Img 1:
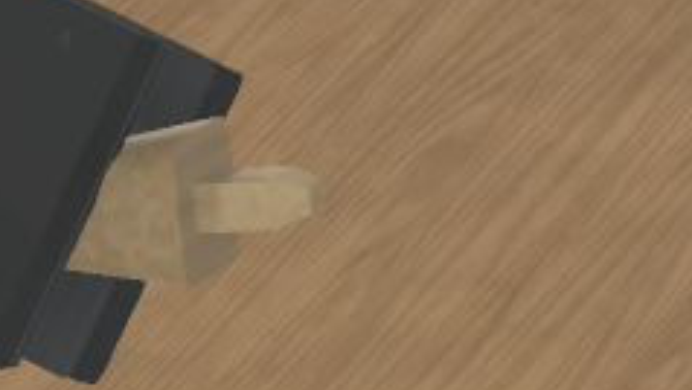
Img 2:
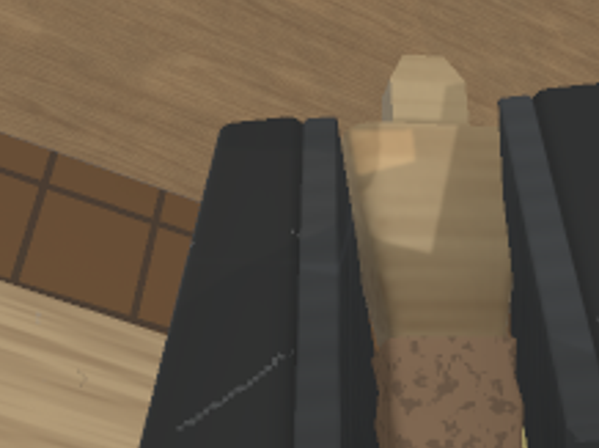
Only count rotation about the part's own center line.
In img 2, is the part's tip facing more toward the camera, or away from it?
Away
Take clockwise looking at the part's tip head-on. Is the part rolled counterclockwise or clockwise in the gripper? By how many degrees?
Counterclockwise, 16°
